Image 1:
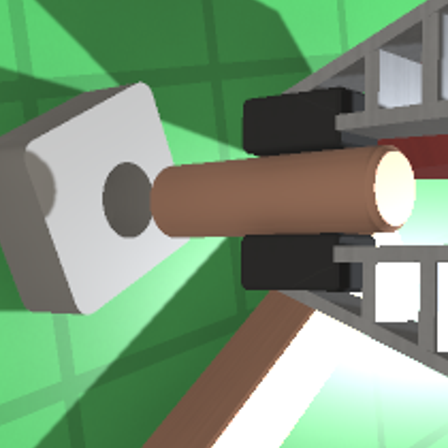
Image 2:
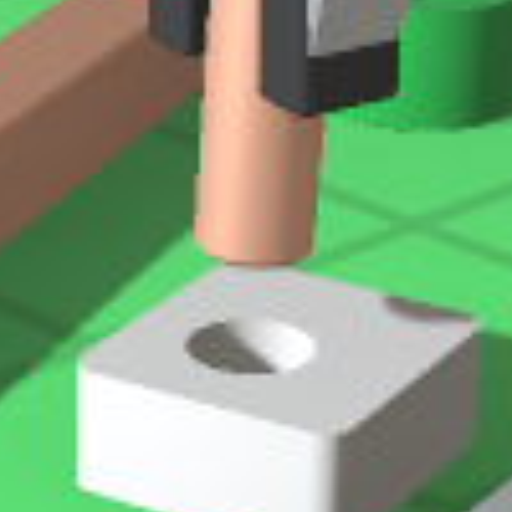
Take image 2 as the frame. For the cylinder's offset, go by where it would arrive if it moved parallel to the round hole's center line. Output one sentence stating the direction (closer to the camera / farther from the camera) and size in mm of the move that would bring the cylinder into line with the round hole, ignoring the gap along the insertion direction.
Move it 1 mm closer to the camera.

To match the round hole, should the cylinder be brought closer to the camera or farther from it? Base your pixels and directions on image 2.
Closer

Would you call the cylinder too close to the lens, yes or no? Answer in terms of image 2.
No

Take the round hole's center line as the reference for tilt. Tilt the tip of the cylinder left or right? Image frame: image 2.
Right
